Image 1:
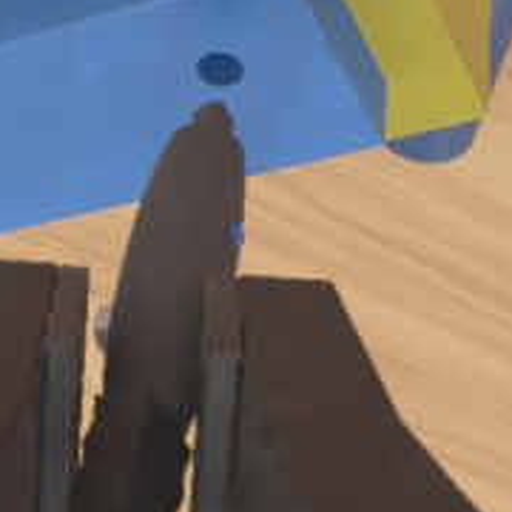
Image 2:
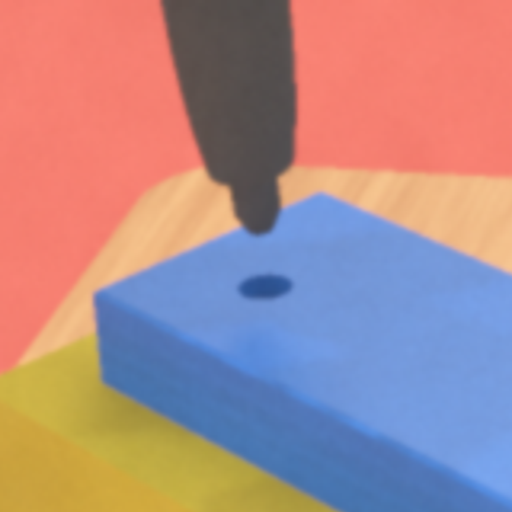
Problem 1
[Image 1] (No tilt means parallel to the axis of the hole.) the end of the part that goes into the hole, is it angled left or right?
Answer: right

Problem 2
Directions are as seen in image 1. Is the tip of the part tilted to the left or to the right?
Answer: The tip is tilted to the right.

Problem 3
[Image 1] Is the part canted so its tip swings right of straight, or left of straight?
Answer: Right

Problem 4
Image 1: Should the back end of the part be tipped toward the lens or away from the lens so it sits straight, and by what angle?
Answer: Away from the lens, 5.2°
